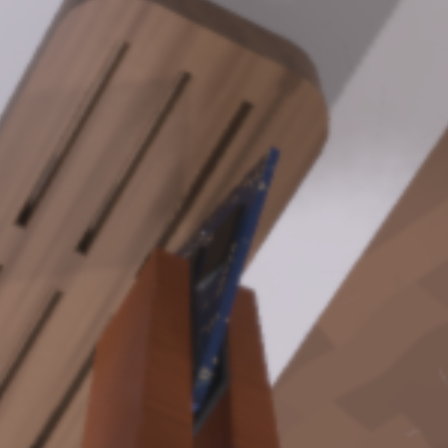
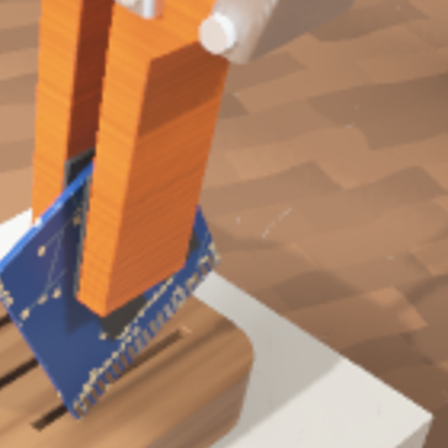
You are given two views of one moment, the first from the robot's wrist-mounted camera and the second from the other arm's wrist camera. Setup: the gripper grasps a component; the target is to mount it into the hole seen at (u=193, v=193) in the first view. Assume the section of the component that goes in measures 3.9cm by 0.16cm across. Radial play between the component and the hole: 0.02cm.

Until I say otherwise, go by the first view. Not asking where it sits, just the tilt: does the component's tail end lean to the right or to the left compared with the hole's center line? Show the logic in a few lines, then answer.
Leading end at [222, 206]
10 mm back along its center line: [205, 255]
If it were straight, that would be at [224, 241]
The difference has a component of 19.7 px to the left
At about 6.31 px/mm, that's 19.7 / 6.31 = 3.1 mm
Its tail end leans asin(3.1 / 10) = 18° that way, so its leading end points to the right
Answer: left

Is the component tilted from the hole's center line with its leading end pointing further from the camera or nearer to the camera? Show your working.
Leading end at [222, 206]
10 mm back along its center line: [205, 255]
If it were straight, that would be at [224, 241]
The difference has a component of 17.3 px further from the camera
At about 5.43 px/mm, that's 17.3 / 5.43 = 3.2 mm
Its tail end leans asin(3.2 / 10) = 19° that way, so its leading end points nearer to the camera
Answer: nearer

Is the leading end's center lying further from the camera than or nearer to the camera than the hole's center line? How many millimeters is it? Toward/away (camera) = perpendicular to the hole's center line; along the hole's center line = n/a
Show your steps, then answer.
The first view: leading end at [222, 206], hole at [193, 193]
The second view: leading end at [147, 338], hole at [113, 375]
Let g be the gap along the axis, d the offset away from the first view's camera, and s the offset to the right in the first view
s ≈ 4.9 mm
In the first view it looks 2.3 mm out along the axis: 0.52 g + 0.86 d - 0.02 s = 2.3
In the second view it looks 7.5 mm out along the axis: 0.73 g - 0.68 d - 0.08 s = 7.5
Solving: g = 8.6 mm, d = -2.4 mm
Answer: nearer, 2.4 mm

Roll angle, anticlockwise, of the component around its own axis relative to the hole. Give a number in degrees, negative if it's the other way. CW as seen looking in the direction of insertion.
0
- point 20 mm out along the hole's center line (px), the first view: [194, 260]
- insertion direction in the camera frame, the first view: [-0.02, -0.32, 0.95]
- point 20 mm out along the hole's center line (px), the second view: [125, 291]
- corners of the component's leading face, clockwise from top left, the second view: [213, 258], [220, 261], [79, 421], [73, 416]
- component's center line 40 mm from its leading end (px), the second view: [80, 201]
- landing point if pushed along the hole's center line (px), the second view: [142, 373]
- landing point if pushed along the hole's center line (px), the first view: [220, 180]
